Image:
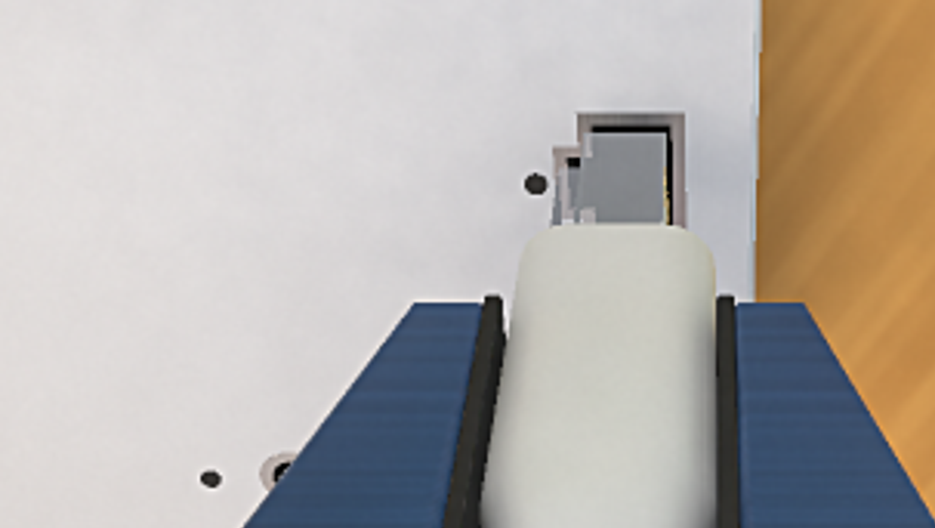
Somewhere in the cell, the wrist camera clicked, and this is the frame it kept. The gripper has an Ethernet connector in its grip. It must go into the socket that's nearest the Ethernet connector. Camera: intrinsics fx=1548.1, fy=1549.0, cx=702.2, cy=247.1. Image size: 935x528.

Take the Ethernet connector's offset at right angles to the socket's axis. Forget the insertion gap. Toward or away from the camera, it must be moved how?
Away from the camera
